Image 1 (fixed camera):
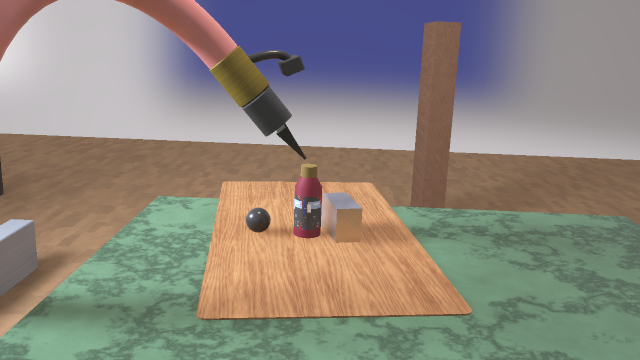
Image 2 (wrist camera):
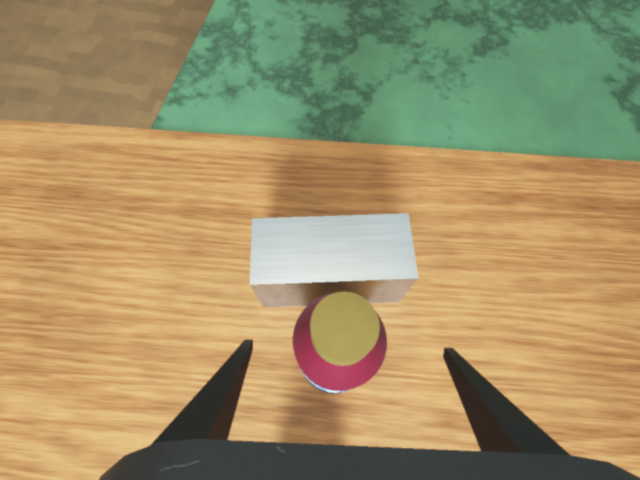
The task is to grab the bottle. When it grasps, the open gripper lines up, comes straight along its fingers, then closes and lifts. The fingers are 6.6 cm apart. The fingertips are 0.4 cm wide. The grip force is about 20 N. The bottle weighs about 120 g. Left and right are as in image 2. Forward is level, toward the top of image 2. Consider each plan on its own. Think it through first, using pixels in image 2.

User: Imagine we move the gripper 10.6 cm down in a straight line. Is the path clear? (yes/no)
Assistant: Path of the gripper's tip: (348, 347) to (334, 370)
Height above the table: 14.0 cm to 3.4 cm
Nothing is in the way.
Answer: yes

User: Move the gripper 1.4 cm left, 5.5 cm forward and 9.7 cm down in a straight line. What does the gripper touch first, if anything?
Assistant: Path of the gripper's tip: (348, 347) to (311, 278)
Height above the table: 14.0 cm to 4.3 cm
After 7.8 cm, the body of the gripper hits the bottle at (345, 361).
Answer: The bottle

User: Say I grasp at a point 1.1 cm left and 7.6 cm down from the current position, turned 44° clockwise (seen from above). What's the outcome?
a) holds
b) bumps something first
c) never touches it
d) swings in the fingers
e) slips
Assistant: Open fingertips: (275, 321) and (360, 415)
Their height above the table: 6.4 cm
Way in: clear.
The fingers overlap it by 1.3 cm from their tips.
They meet a corner or a slope.
That's too steep for friction to hold.
Answer: e
